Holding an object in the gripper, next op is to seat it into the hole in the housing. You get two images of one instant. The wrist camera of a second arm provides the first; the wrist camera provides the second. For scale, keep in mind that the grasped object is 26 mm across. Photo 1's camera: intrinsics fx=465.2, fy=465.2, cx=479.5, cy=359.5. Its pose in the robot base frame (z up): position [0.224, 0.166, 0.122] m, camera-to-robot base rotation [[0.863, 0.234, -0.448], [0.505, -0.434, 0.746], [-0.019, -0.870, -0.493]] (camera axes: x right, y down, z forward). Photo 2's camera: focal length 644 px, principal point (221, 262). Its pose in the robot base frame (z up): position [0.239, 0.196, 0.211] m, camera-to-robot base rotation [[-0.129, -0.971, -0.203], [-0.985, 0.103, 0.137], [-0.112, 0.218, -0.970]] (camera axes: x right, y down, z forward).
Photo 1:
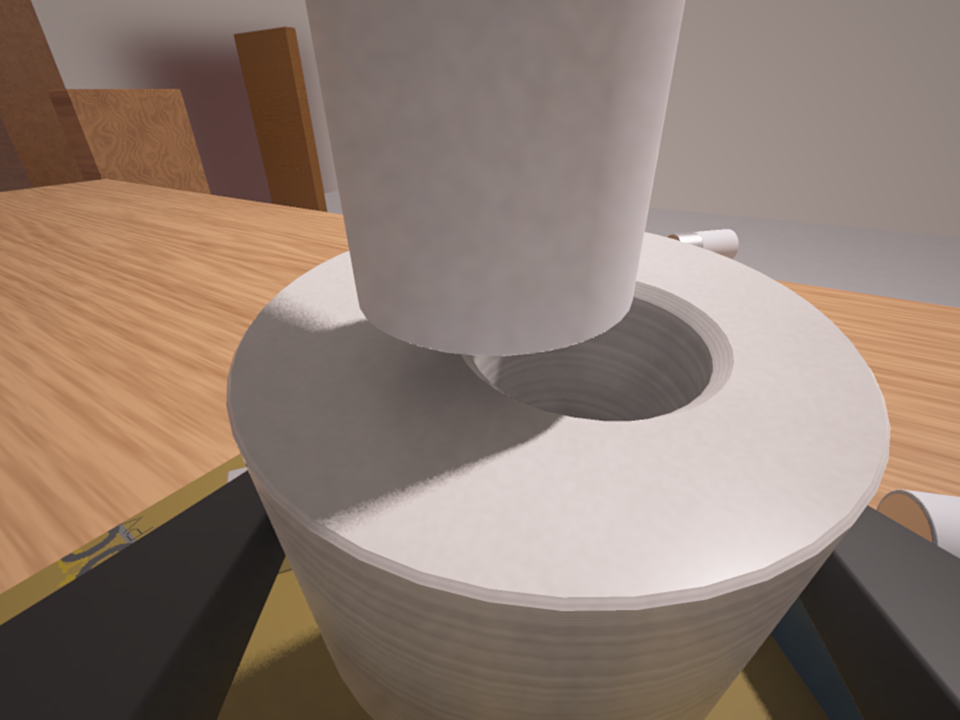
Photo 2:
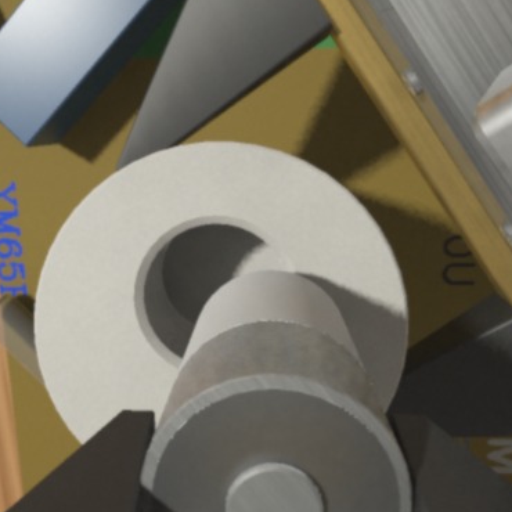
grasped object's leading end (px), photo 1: (493, 287)
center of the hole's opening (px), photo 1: (588, 329)
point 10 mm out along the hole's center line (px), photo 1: (601, 245)
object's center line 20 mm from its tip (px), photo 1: (493, 39)
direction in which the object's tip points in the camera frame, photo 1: [0.02, 0.84, 0.54]
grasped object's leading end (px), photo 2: (270, 344)
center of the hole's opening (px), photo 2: (216, 298)
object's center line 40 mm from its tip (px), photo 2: (272, 455)
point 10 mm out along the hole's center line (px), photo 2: (213, 310)
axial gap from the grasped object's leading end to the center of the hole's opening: 7.2 mm
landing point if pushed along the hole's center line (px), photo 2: (268, 333)
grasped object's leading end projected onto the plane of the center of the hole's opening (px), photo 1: (493, 348)

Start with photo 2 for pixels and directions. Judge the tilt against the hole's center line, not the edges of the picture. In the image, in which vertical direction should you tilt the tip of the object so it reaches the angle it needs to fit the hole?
Down

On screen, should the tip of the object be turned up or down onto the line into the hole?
down

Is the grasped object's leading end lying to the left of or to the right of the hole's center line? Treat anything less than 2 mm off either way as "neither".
right

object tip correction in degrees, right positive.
-2.0

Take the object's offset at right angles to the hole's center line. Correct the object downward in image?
No

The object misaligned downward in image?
Yes
